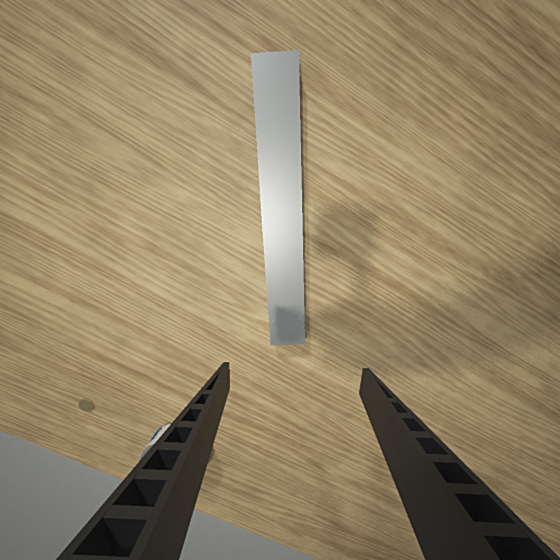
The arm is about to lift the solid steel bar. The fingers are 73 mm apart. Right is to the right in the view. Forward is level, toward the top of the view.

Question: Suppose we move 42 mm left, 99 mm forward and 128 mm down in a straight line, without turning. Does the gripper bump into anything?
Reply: Yes
